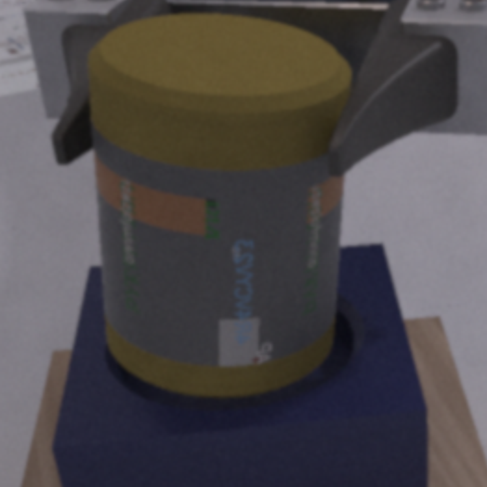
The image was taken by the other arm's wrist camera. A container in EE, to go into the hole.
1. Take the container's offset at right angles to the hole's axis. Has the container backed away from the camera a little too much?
No
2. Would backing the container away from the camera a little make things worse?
No
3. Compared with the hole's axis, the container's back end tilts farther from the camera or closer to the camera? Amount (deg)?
2 degrees closer
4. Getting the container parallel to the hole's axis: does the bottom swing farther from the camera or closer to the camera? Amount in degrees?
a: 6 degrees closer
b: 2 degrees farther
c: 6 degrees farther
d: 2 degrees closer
d
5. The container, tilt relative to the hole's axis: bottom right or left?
Left
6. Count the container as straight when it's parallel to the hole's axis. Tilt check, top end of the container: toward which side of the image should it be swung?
Left
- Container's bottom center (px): (222, 339)
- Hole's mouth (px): (236, 335)
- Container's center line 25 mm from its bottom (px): (222, 222)
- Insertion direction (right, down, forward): [0.00, 0.83, 0.56]
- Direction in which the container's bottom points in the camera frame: [-0.12, 0.82, 0.57]
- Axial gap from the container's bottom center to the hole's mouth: 3.0 mm
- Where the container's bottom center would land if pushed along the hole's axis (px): (223, 352)
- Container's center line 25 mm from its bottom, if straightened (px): (205, 221)
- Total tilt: 7 degrees
